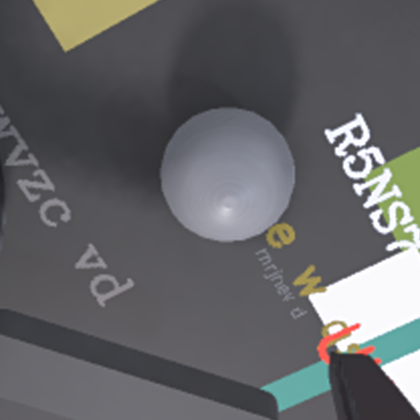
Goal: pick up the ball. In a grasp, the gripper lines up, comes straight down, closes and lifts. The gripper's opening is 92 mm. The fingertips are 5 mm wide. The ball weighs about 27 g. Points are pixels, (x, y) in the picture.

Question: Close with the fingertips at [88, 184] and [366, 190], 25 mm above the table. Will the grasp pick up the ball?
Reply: Yes
